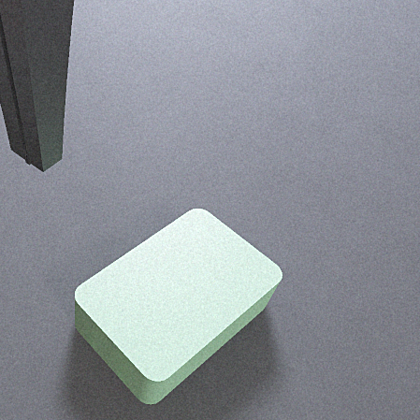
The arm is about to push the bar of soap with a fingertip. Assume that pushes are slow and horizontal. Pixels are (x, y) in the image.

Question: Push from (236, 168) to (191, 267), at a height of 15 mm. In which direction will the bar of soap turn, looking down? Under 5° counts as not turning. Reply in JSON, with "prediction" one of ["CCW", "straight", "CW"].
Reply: {"prediction": "straight"}

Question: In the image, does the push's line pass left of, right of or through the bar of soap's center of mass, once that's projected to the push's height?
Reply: Through it

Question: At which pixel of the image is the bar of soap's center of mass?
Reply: (176, 298)

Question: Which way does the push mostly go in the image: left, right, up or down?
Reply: down
